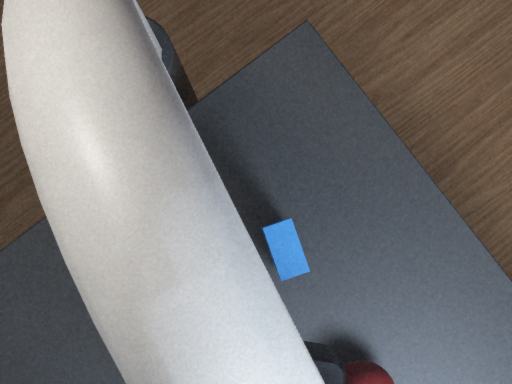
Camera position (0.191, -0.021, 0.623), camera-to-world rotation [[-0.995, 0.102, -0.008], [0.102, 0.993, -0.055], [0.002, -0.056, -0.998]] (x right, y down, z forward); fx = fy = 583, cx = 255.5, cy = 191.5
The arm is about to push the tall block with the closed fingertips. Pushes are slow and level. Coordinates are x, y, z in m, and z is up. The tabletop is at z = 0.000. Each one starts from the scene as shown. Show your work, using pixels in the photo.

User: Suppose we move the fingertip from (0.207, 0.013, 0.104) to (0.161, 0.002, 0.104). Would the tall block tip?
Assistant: Center of mass: (283, 246)
Path: (240, 264) to (290, 247)
The push is 0.104 m up, and the edge of the base is 0.013 m past the center of mass.
Tipping takes table friction over about 0.1, and most tables have more.
Answer: Yes

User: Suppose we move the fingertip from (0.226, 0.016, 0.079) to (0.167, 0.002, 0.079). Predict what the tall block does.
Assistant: Center of mass: (283, 246)
Path: (220, 268) to (282, 246)
The push is 0.079 m up, and the edge of the base is 0.013 m past the center of mass.
Tipping takes table friction over about 0.2, and most tables have more.
Answer: It starts to tip over.
